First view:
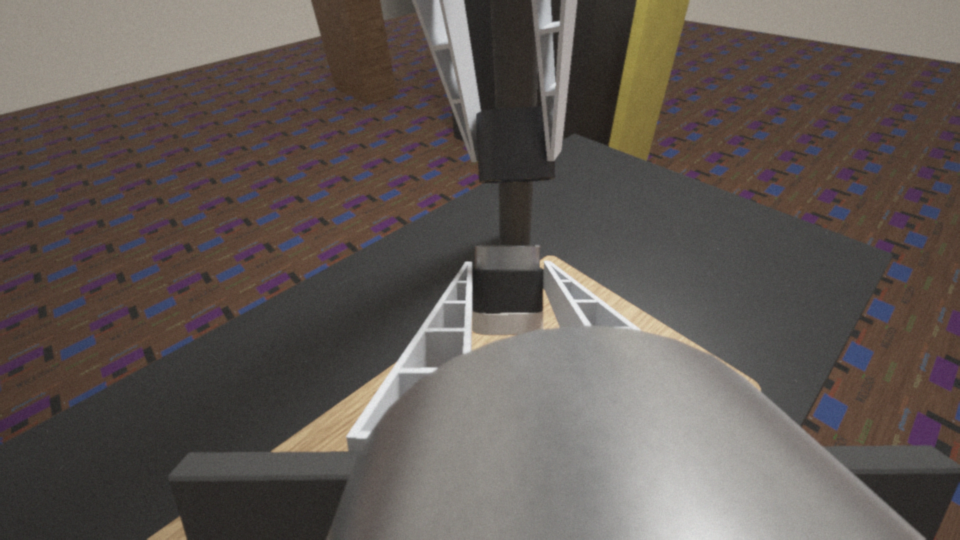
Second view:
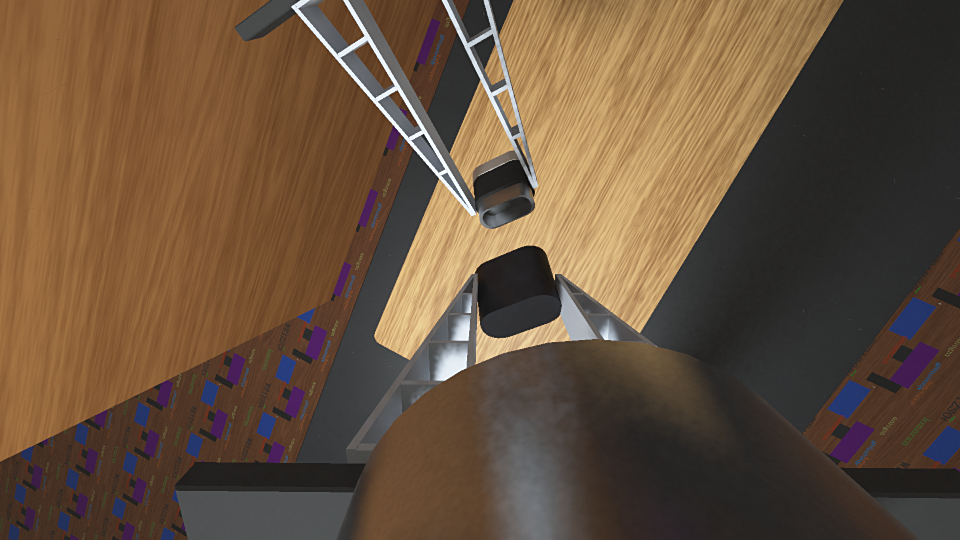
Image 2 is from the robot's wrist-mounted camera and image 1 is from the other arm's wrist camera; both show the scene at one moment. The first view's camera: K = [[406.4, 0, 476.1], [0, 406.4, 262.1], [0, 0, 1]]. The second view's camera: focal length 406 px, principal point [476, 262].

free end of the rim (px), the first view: [507, 246]
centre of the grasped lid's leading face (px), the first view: [516, 180]
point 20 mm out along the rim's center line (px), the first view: [507, 200]
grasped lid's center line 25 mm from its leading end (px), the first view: [514, 123]
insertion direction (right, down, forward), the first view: [0.01, 1.00, 0.09]
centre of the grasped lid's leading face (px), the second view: [510, 267]
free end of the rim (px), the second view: [507, 212]
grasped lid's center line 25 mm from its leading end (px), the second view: [519, 309]
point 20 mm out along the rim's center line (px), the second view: [511, 239]
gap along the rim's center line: 29 mm
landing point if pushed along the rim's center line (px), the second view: [504, 225]
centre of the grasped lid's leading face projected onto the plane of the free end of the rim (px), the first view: [516, 245]
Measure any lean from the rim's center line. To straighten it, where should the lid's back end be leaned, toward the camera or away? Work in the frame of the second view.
It should be leaned away from the camera.
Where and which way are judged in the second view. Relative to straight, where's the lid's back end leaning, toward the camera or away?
It's leaning toward the camera.
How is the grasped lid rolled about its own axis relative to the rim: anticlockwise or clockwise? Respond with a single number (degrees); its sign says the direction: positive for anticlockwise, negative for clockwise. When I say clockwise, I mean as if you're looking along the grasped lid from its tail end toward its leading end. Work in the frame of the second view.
-1
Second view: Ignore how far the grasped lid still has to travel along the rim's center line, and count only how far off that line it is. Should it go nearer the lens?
Yes
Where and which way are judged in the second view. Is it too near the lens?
No
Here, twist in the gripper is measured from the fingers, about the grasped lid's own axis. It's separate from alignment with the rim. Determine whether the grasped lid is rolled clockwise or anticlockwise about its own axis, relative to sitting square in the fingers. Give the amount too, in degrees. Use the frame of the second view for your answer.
anticlockwise, 26°
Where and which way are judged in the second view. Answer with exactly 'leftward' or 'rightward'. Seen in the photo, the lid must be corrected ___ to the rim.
rightward
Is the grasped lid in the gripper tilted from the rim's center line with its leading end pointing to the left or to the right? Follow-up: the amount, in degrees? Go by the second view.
left, 2°
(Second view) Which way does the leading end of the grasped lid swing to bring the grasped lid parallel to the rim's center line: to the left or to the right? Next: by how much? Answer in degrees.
right, 2°
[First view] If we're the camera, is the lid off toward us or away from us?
away from us
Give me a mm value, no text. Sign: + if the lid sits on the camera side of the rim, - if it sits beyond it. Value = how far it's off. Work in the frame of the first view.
-8
